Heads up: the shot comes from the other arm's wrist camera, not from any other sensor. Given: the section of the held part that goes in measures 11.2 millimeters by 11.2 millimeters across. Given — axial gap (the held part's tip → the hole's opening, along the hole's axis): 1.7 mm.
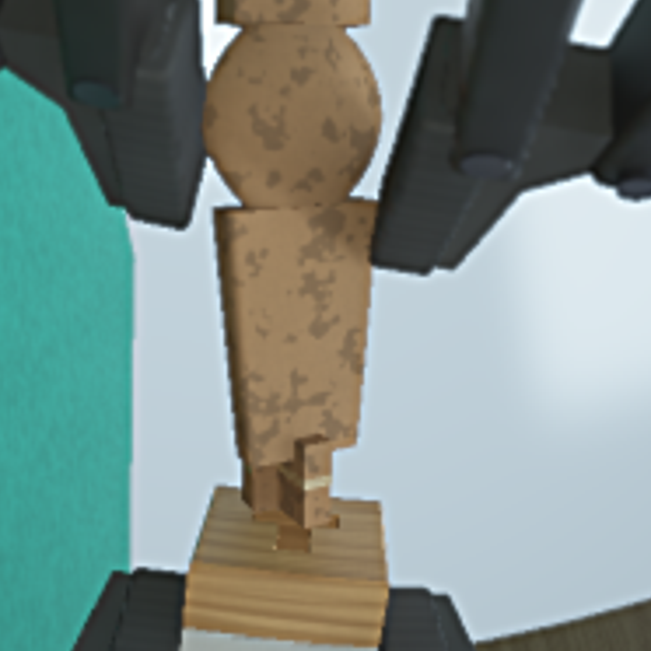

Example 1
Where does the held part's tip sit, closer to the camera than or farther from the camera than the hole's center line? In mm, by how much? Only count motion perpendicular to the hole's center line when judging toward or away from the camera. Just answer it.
2.6 mm farther
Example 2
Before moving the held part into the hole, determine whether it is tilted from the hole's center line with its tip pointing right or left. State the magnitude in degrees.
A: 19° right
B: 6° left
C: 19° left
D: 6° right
D
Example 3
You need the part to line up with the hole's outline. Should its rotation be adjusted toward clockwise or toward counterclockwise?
It should be adjusted toward clockwise.
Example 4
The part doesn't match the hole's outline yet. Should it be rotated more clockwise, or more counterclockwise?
It should be rotated more clockwise.
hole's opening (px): [294, 530]
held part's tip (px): [297, 510]
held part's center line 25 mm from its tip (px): [297, 337]
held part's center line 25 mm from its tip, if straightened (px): [318, 337]
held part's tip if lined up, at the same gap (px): [296, 519]
